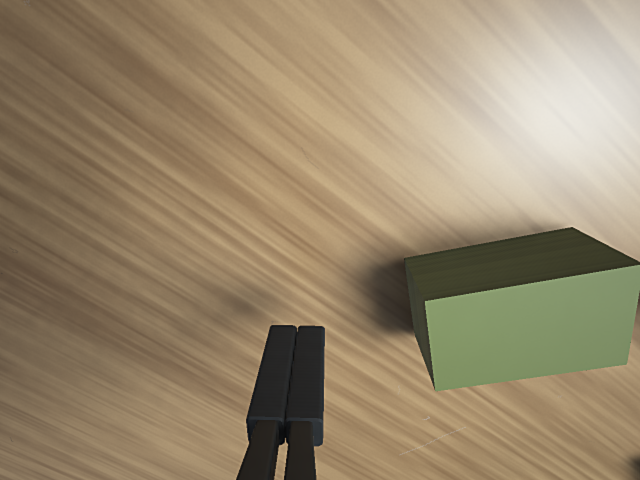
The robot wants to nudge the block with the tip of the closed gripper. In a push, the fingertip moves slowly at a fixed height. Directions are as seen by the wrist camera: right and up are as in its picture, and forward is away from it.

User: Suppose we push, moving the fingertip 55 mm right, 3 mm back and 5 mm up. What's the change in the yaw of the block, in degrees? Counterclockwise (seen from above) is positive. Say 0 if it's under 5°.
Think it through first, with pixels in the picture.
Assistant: The push goes from [297, 336] to [445, 325].
In the picture, it goes mostly right.
The center of mass is at [505, 306]. Projected to the push's height, it's at [518, 321].
The push's line passes through the center of mass.
Pushing right, through the center of mass, slides it with almost no turn.
Answer: 0
